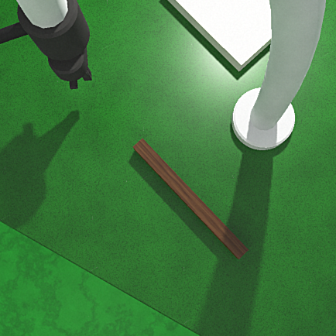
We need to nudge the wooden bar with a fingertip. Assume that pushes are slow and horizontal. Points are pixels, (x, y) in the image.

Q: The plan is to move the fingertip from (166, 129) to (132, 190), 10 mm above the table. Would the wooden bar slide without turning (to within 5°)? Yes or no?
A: No

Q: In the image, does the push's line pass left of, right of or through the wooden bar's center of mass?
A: Left of it

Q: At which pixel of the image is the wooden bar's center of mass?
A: (189, 198)

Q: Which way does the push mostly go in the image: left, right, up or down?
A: down
